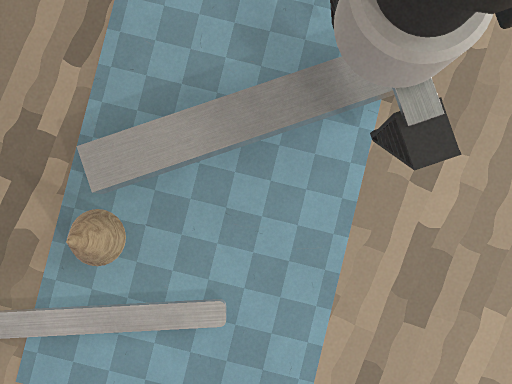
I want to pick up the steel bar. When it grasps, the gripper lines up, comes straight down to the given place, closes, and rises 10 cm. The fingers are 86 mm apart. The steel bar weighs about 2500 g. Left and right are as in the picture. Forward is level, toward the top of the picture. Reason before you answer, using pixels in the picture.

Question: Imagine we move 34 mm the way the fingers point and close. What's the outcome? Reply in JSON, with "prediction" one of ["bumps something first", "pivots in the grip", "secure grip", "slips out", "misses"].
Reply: Open fingertips: (332, 43) and (364, 137)
Their height above the table: -14 mm
Way in: a finger hits the table at (365, 136).
Answer: {"prediction": "bumps something first"}
